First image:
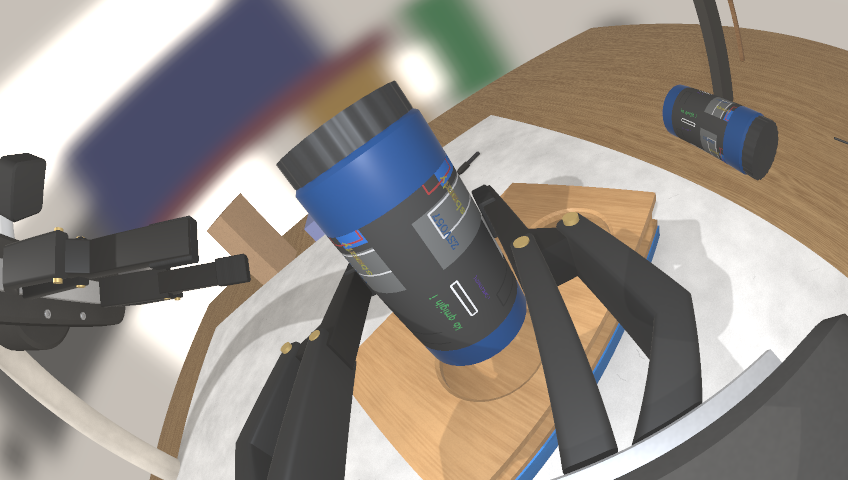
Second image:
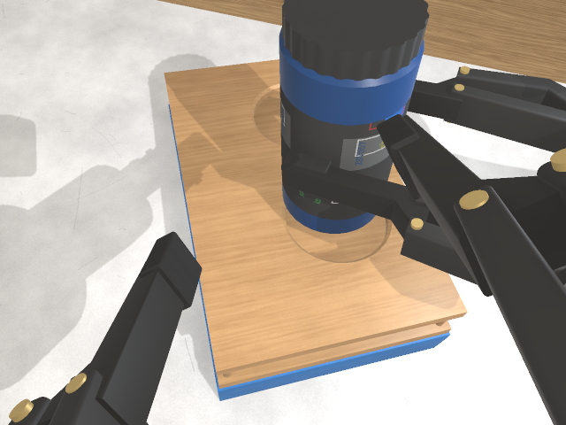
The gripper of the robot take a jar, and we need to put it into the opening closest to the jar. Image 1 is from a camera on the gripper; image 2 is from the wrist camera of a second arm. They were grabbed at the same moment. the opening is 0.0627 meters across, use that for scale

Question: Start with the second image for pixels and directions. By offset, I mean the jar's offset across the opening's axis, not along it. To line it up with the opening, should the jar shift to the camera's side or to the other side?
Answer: the camera's side
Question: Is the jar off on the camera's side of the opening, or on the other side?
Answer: the other side
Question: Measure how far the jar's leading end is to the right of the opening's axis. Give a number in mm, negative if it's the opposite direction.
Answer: -5.9
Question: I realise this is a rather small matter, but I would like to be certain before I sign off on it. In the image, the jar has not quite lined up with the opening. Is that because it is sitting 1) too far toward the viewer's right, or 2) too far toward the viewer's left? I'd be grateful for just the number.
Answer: 2
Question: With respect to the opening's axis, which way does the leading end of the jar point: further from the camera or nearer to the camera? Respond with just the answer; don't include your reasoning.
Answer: further
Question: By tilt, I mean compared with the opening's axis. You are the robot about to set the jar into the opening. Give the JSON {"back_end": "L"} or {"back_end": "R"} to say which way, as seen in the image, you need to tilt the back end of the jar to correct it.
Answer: {"back_end": "R"}
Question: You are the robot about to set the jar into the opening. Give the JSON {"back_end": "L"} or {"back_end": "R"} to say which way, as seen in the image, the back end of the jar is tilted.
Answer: {"back_end": "L"}
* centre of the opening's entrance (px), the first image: (488, 345)
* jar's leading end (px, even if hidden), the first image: (476, 320)
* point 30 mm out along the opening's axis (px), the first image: (467, 314)
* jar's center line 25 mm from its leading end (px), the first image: (454, 289)
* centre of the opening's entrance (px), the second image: (337, 214)
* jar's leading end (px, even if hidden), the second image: (331, 193)
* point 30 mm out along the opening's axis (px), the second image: (345, 183)
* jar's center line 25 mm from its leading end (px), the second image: (335, 165)
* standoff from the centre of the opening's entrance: 16.7 mm
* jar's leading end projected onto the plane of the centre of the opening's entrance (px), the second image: (327, 210)
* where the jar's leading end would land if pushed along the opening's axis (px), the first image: (487, 337)
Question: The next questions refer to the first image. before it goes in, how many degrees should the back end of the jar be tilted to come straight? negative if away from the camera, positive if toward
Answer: +4°
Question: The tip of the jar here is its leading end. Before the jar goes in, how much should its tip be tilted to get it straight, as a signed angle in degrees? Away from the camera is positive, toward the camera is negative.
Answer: +4°
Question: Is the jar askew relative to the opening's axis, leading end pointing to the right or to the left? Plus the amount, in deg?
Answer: 1° right
